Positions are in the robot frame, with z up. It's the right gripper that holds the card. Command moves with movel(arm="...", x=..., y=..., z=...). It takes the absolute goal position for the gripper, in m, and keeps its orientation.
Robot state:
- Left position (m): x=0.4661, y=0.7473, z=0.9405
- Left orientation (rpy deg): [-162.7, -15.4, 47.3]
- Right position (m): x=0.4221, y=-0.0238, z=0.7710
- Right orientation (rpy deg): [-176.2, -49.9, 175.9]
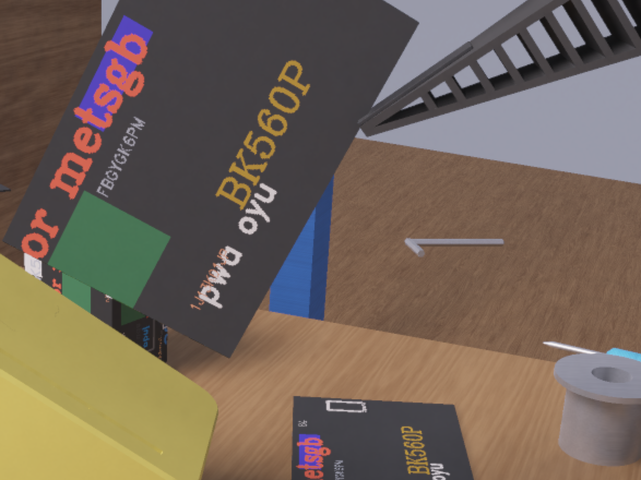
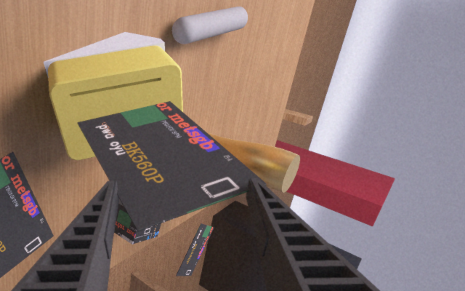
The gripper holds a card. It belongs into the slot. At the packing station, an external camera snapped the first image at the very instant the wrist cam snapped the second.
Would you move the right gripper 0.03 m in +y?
movel(arm="right", x=0.4221, y=0.0062, z=0.7710)
